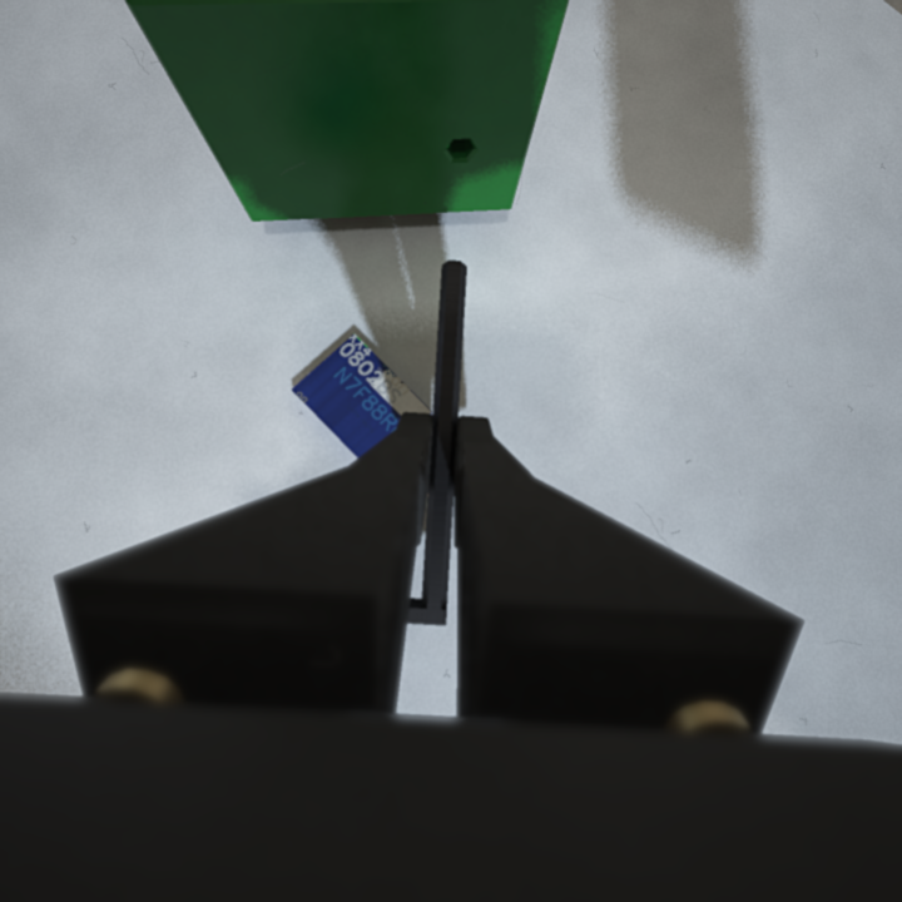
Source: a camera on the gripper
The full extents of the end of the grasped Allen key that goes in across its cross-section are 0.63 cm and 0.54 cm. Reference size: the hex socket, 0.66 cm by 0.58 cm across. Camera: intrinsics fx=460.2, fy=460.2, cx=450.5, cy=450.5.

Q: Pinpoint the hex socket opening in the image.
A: [460, 151]
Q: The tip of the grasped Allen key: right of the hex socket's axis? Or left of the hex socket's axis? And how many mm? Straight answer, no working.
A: Left, 4.3 mm
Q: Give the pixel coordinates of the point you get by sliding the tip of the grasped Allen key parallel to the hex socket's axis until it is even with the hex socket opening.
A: [445, 172]
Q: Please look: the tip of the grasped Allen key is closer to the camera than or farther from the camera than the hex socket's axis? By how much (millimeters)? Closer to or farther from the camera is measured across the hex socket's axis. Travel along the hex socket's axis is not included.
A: Farther, 6.0 mm
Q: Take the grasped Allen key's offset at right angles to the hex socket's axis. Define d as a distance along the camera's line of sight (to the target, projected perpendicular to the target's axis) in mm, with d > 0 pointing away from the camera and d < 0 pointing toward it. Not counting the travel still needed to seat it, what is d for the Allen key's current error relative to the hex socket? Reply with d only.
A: 6.0
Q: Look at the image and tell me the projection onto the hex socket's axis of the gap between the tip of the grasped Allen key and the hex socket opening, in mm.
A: 24.7 mm
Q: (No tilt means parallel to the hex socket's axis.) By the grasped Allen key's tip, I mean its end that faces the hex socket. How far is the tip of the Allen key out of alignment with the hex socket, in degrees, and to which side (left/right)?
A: 9.3 degrees, right
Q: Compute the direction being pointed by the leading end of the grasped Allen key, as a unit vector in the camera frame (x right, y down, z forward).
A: [0.06, -1.00, 0.01]
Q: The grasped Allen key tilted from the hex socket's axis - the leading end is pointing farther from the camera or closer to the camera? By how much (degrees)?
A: Closer, 7.2°
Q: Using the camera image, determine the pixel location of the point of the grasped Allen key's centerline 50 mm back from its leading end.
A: [442, 471]
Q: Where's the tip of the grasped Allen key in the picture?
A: [454, 264]
